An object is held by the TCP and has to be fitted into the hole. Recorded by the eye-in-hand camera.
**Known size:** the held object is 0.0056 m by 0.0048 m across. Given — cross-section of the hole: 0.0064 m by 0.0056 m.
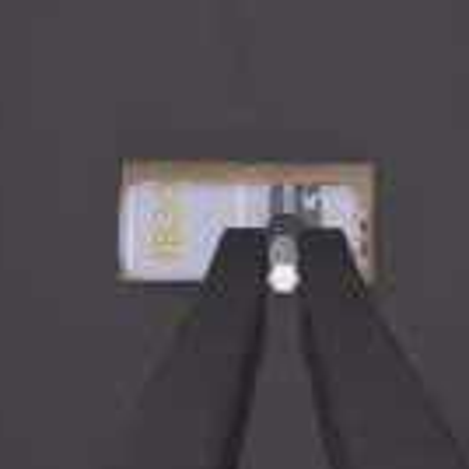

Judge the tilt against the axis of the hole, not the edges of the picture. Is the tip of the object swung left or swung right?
It's swung left.
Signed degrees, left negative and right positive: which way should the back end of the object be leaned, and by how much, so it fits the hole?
-3°
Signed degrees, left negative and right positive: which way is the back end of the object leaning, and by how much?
+3°
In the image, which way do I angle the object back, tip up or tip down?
Tip up
